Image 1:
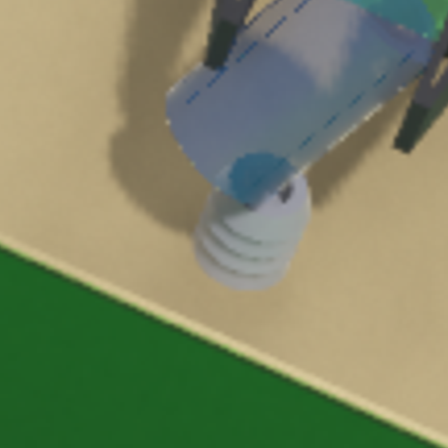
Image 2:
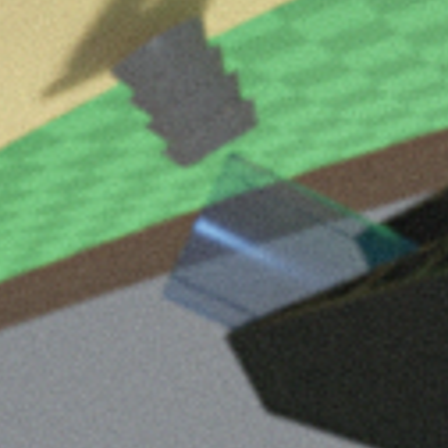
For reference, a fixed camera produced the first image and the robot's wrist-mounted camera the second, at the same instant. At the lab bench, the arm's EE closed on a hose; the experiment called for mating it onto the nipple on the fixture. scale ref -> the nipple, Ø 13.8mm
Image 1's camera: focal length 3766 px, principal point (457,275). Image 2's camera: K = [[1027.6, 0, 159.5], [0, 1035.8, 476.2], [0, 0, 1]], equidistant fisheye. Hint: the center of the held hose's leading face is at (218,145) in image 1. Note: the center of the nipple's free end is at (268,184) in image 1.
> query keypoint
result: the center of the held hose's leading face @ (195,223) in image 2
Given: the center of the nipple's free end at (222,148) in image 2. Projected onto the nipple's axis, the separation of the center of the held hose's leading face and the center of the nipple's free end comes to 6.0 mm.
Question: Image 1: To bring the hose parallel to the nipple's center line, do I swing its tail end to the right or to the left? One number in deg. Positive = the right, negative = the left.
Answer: -25

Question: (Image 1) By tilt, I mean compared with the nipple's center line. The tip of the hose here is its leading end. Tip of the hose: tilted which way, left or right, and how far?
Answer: 25° to the left

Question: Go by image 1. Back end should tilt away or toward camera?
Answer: toward

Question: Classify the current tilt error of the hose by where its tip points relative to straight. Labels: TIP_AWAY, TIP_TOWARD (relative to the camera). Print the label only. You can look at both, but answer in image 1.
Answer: TIP_TOWARD
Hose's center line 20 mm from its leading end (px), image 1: (324,55)
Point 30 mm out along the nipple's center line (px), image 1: (325,45)
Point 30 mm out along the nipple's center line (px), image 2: (345,353)
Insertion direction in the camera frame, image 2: [-0.53, -0.81, -0.23]
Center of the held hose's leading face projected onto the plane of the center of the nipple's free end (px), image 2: (168,181)
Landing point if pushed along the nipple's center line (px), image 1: (208,172)

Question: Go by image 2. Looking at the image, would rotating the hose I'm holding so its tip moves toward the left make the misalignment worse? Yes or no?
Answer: Yes

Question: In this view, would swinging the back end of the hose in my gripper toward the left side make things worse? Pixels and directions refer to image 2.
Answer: No

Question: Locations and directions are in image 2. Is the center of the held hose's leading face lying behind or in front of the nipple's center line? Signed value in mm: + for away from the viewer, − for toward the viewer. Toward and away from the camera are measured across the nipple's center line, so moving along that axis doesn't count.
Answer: -3.0

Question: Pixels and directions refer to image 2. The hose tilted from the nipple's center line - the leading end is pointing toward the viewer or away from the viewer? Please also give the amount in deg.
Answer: 2 degrees away
